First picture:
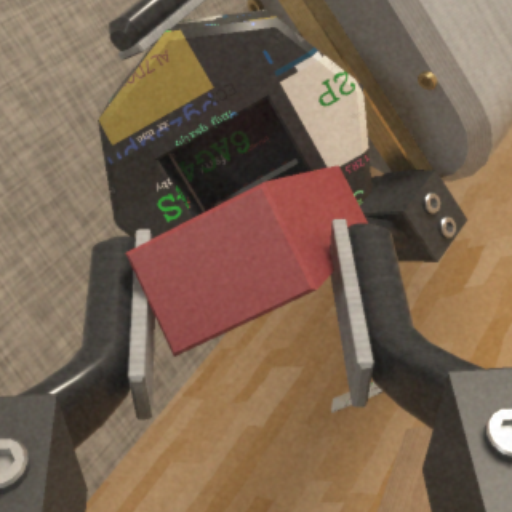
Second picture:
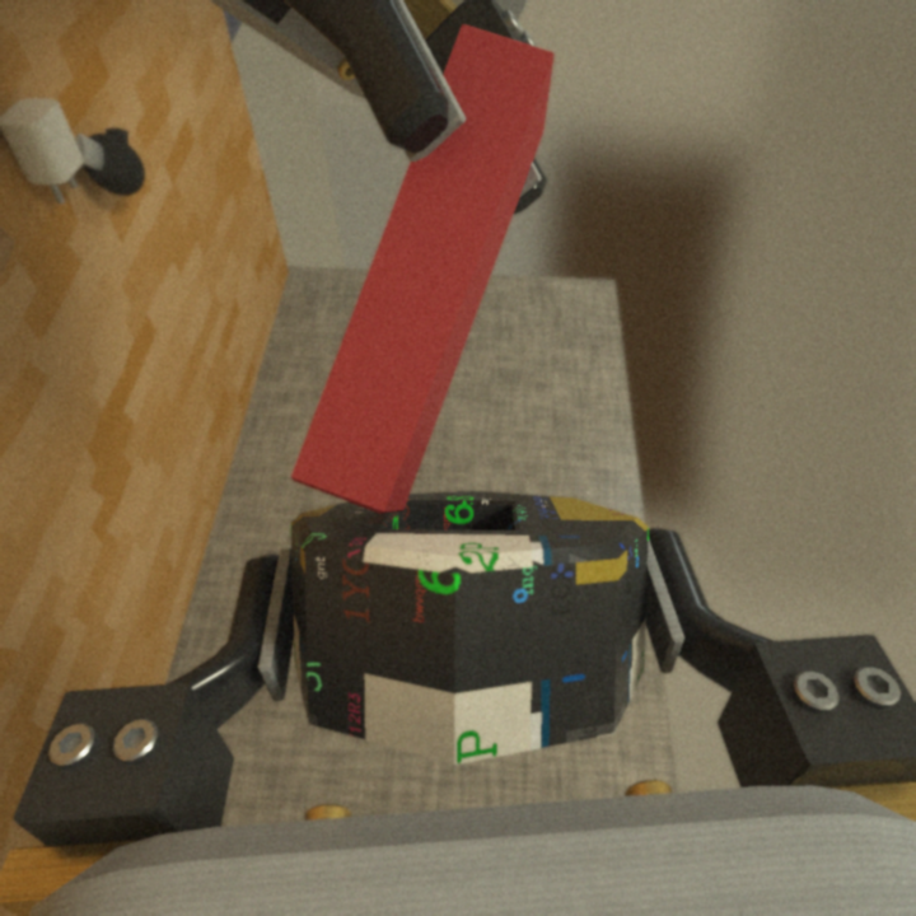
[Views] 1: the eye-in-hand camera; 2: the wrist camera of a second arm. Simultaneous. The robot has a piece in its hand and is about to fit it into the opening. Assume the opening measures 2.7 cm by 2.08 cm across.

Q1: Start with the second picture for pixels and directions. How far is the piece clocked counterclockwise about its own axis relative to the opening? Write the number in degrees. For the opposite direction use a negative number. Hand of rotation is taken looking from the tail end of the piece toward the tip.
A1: -1
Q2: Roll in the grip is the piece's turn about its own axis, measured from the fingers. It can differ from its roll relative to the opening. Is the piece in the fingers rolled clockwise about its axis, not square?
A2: No
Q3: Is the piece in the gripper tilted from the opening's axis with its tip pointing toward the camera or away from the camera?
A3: Toward
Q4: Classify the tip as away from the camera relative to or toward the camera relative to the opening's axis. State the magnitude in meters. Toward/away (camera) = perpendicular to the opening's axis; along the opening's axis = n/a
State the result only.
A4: Toward, 0.0067 m
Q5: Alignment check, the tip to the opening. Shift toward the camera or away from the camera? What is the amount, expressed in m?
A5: Away, 0.0067 m
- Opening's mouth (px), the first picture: x=236, y=170
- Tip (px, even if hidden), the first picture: x=311, y=217
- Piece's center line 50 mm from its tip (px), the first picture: x=259, y=247
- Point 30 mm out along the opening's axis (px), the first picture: x=245, y=213
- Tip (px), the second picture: x=351, y=497
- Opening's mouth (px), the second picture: x=454, y=513
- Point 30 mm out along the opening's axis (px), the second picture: x=454, y=340
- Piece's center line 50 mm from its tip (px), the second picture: x=457, y=214
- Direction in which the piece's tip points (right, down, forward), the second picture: [-0.35, 0.94, -0.04]
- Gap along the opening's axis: 0.0040 m
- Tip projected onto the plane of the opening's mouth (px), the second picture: x=351, y=522
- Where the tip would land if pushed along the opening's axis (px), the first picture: x=308, y=212
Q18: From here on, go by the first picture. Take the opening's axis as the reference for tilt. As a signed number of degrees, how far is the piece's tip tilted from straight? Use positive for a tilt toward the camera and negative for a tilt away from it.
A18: -18°
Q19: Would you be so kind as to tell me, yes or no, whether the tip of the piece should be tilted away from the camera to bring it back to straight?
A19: No
